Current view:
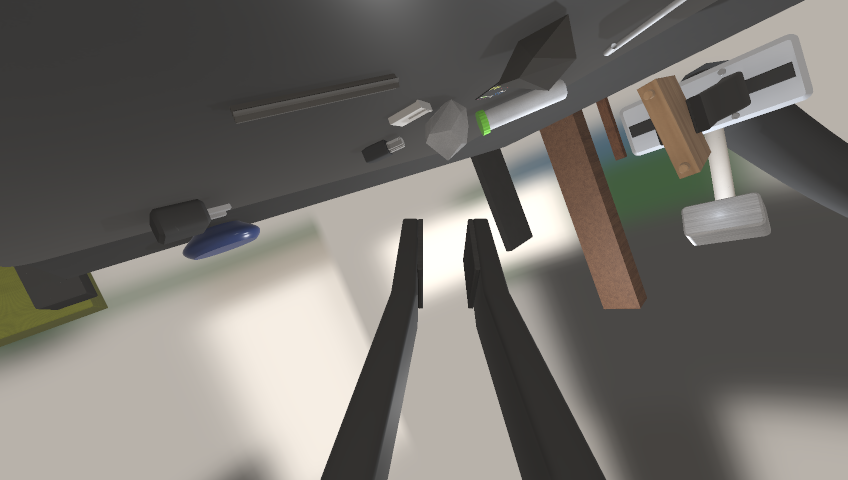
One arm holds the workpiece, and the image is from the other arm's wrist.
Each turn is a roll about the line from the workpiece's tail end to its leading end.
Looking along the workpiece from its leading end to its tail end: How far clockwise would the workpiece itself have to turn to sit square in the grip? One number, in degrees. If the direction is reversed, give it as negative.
+6

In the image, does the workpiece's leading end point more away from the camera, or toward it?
Toward

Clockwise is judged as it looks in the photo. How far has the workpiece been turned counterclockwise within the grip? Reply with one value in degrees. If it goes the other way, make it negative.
+6
